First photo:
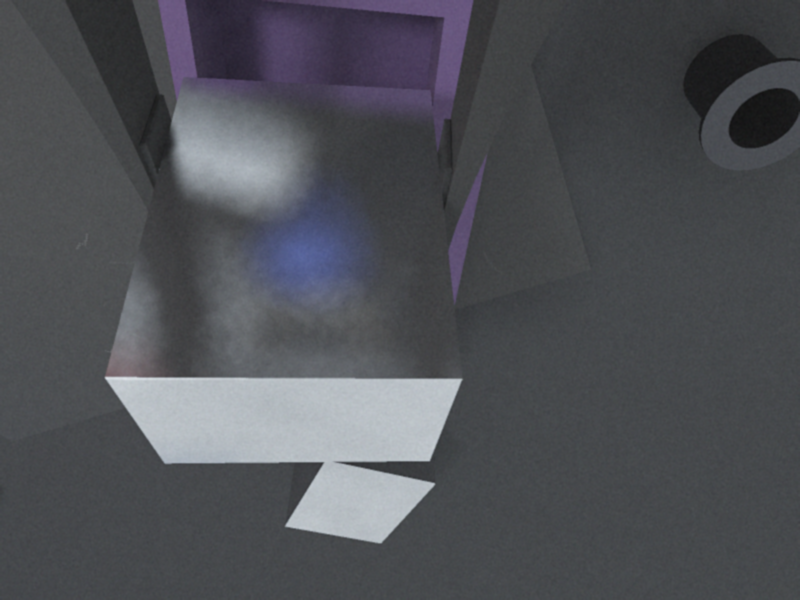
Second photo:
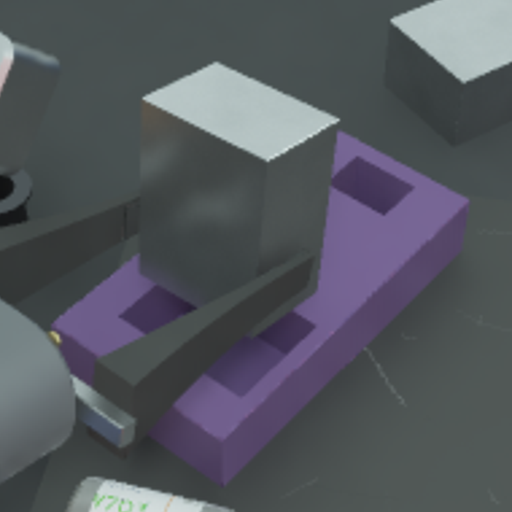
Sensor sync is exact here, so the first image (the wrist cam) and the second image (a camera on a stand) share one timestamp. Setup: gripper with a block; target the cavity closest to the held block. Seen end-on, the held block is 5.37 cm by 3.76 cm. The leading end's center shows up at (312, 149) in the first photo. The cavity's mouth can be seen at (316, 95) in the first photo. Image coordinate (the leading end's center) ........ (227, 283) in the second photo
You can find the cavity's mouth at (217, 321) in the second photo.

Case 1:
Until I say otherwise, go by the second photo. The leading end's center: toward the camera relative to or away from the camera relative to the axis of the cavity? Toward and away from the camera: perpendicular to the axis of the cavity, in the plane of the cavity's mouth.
Away
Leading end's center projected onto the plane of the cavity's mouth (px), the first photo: (318, 118)
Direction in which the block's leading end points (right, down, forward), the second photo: [-0.09, 0.78, 0.62]
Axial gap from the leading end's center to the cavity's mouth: 15.3 mm
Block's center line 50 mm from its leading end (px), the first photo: (301, 321)
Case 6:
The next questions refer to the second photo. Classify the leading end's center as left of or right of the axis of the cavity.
Right
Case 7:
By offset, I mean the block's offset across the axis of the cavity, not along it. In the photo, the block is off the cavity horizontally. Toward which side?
The right side
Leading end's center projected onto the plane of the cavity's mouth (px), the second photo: (228, 310)
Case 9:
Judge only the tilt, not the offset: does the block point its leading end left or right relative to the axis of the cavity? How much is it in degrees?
Left, 4°
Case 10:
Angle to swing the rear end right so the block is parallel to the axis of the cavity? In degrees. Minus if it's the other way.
-4
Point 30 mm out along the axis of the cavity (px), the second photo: (215, 265)
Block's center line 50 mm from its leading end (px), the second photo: (236, 165)
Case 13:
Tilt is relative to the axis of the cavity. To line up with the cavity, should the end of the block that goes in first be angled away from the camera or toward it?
away
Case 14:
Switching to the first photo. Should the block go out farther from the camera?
No
